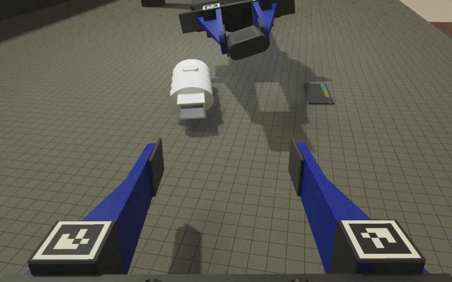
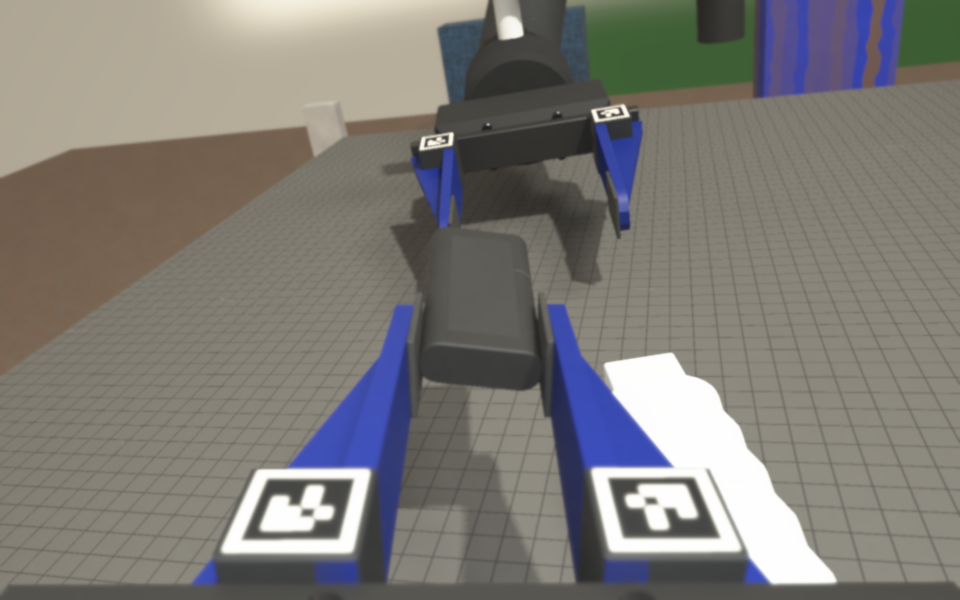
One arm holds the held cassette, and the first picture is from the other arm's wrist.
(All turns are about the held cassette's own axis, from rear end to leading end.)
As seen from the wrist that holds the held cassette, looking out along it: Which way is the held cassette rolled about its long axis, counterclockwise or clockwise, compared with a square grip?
clockwise

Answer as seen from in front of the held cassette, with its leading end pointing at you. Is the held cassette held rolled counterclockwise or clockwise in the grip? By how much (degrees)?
8.1 degrees counterclockwise
